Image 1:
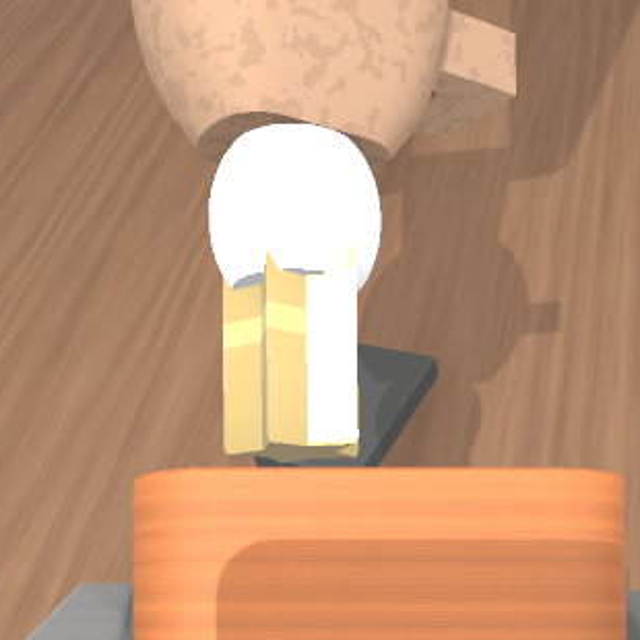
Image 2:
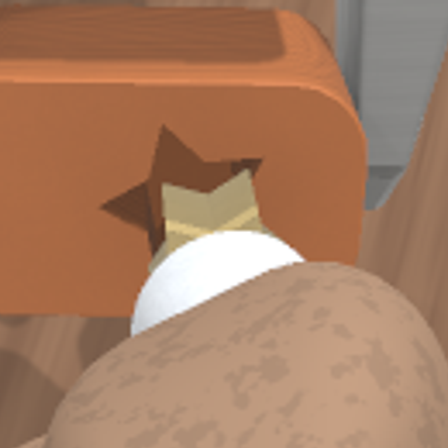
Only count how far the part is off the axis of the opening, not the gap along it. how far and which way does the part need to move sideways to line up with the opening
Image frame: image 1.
2.7 mm right
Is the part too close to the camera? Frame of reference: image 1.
No.
